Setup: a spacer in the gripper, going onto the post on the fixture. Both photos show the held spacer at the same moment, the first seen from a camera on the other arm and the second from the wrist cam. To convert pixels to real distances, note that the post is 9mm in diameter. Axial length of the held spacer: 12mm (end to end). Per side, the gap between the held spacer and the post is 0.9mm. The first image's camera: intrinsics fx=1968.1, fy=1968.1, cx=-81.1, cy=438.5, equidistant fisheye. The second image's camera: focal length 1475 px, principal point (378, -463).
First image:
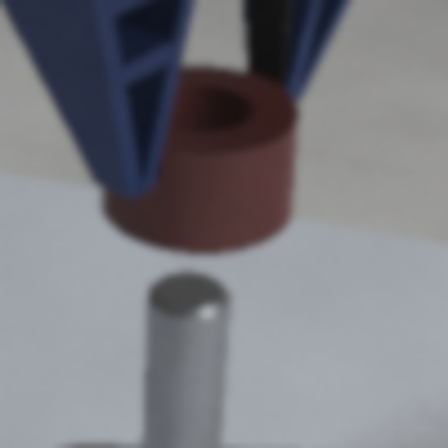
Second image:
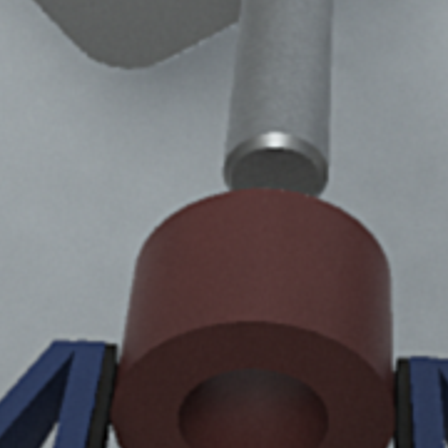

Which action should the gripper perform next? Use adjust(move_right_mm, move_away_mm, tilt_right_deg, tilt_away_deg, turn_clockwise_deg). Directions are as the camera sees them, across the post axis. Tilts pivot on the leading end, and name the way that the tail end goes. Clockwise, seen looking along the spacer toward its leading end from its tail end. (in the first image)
adjust(-0.4, -0.3, 0, 0, 0)
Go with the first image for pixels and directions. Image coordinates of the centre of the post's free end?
(189, 290)
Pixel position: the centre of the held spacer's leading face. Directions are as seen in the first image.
(196, 207)
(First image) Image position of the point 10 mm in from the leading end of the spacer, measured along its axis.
(199, 120)
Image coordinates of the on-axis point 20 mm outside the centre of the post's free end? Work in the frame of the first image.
(196, 121)
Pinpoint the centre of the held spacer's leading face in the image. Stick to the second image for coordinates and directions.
(262, 280)
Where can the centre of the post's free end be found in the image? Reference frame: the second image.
(275, 180)
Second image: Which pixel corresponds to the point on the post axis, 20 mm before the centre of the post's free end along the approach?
(260, 403)
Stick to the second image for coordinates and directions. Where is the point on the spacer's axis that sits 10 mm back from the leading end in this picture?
(254, 401)
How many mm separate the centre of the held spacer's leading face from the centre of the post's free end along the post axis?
10.0 mm
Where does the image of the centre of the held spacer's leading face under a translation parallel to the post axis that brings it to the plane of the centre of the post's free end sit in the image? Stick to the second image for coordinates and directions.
(270, 178)
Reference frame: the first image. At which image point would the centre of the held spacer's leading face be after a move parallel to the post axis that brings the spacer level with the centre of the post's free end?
(193, 288)
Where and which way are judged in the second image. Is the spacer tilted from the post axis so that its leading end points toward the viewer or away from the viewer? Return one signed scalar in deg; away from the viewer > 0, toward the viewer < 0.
0
